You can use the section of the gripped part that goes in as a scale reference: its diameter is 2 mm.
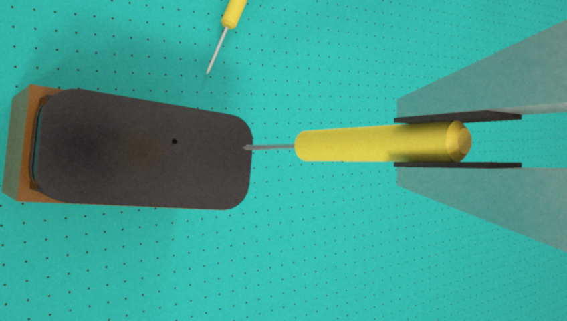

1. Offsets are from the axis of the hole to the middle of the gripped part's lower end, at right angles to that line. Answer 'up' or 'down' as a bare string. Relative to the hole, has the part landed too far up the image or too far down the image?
down
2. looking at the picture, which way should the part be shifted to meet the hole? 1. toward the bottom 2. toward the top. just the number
2
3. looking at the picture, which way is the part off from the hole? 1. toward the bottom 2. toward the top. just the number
1
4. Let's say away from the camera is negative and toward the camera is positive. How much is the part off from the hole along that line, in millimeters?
-15 mm
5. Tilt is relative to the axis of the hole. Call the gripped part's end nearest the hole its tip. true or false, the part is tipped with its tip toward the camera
true
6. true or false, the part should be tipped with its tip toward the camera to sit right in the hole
false
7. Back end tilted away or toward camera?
away
